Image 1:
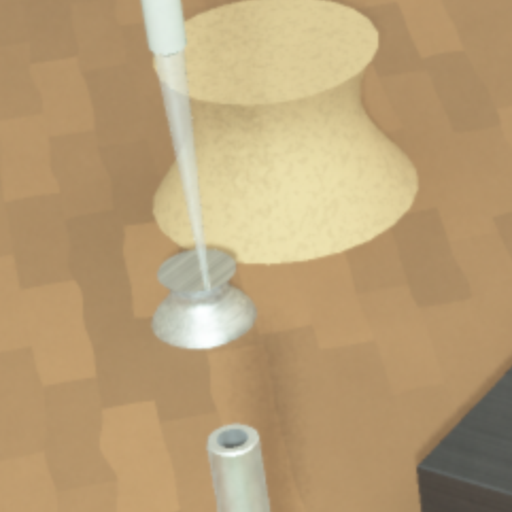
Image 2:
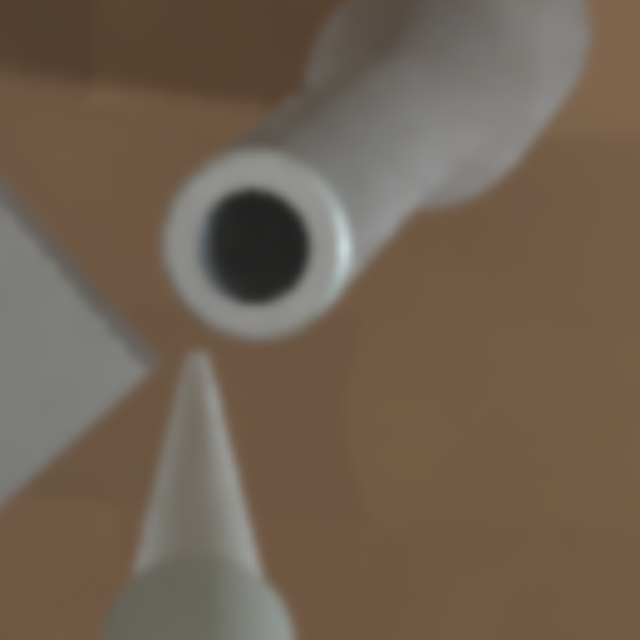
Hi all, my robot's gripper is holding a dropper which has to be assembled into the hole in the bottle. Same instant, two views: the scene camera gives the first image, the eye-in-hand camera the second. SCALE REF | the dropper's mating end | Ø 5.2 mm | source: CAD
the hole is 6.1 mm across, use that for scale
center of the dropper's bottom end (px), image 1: [207, 289]
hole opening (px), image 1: [232, 438]
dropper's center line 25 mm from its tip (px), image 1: [190, 182]
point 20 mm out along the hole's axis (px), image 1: [218, 351]
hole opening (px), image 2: [253, 247]
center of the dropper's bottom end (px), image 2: [196, 362]
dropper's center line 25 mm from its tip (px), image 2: [196, 471]
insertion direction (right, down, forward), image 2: [0.16, -0.31, 0.94]
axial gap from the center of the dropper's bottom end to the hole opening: 35.4 mm
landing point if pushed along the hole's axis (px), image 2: [302, 255]
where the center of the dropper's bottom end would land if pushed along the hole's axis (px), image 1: [232, 446]

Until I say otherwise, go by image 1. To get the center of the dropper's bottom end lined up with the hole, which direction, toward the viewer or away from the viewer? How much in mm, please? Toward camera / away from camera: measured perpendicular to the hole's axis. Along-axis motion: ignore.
2.6 mm away

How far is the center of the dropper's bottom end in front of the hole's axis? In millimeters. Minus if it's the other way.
2.6

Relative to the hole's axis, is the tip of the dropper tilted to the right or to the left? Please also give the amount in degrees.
0°

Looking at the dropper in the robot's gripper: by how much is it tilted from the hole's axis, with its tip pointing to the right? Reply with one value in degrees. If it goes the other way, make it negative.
0

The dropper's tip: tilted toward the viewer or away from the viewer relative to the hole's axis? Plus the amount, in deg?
9° away

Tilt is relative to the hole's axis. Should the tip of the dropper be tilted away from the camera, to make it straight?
No

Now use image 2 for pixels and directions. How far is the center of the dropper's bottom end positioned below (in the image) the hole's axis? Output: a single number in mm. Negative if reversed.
0.4
